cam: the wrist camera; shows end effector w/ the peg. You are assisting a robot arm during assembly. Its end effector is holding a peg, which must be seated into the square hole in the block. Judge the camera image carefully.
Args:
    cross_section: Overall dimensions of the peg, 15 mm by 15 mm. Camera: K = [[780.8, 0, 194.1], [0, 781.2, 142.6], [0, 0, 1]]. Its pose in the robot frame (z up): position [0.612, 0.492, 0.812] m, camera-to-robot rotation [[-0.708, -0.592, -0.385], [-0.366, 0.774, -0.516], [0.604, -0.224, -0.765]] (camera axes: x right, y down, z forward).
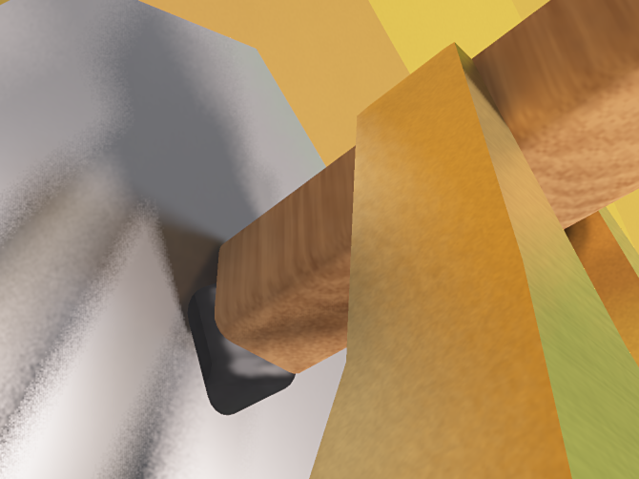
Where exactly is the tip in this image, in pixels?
x=262, y=306

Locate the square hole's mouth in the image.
x=244, y=339

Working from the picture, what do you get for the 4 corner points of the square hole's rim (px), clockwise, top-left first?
x=181, y=294, x=271, y=263, x=302, y=380, x=214, y=423

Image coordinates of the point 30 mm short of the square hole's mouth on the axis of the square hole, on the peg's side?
x=439, y=329

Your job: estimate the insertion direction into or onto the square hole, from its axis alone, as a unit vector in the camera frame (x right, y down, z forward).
[-0.60, 0.22, 0.76]

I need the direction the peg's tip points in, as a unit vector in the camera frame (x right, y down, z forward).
[-0.61, 0.54, 0.58]

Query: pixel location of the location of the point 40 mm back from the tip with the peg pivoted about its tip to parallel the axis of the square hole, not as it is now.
x=561, y=277

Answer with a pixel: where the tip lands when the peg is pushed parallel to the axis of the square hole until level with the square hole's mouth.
x=245, y=307

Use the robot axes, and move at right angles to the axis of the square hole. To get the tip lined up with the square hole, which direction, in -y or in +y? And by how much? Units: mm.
+y, 3.7 mm

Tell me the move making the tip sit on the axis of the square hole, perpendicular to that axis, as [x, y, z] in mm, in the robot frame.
[-1.6, 3.7, 0.0]

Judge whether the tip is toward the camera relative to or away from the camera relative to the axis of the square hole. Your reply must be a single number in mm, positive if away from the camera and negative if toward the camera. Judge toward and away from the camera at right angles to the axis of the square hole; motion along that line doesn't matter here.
0.6

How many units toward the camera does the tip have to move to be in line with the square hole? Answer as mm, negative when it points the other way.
0.6

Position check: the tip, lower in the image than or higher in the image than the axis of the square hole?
higher

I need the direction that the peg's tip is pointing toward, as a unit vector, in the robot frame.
[-0.11, 0.35, -0.93]

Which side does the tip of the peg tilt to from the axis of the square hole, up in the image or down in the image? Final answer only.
down

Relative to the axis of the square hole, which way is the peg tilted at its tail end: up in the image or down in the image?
up

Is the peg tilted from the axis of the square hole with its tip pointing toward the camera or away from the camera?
toward

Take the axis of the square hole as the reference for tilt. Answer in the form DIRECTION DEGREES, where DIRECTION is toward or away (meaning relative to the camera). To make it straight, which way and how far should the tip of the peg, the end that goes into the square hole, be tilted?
away 6
